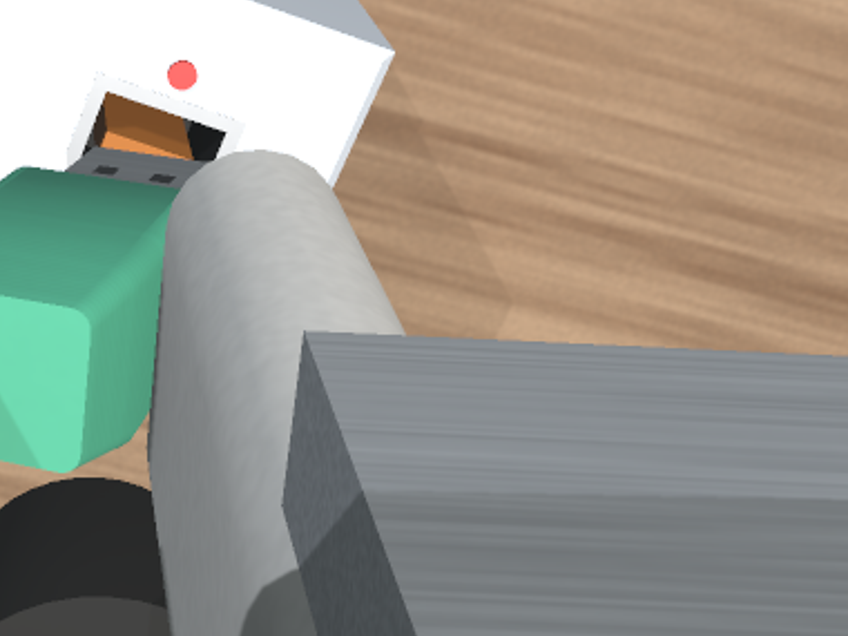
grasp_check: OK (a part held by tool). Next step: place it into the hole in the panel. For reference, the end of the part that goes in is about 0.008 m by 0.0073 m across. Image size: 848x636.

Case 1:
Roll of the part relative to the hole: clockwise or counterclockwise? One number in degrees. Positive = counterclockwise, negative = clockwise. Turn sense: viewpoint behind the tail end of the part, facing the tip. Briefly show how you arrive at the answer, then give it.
Across its tip, its midline runs from [91, 199] to [211, 217]
Matched to the hole, that would run from [95, 183] to [207, 234]
So it's rolled about 17° counterclockwise
Final answer: 17

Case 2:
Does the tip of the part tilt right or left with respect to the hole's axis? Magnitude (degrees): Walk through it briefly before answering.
Tip at [151, 208]
20 mm back along its center line: [60, 303]
If it were straight, that would be at [175, 350]
The difference has a component of 105.0 px left
At about 18.87 px/mm, that's 105.0 / 18.87 = 5.6 mm
Its tail end leans asin(5.6 / 20) = 16° that way, so its tip points right
Final answer: right, 16°

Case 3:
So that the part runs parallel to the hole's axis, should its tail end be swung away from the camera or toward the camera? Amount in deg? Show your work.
Tip at [151, 208]
20 mm back along its center line: [60, 303]
If it were straight, that would be at [175, 350]
The difference has a component of 55.8 px toward the camera
At about 16.96 px/mm, that's 55.8 / 16.96 = 3.3 mm
Its tail end leans asin(3.3 / 20) = 9° that way, so its tip points away from the camera
Final answer: away, 9°
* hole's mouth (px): [145, 164]
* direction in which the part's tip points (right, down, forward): [0.31, -0.26, 0.92]
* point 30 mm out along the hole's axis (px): [180, 367]
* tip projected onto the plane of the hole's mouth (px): [144, 167]
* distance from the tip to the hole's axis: 0.3 mm
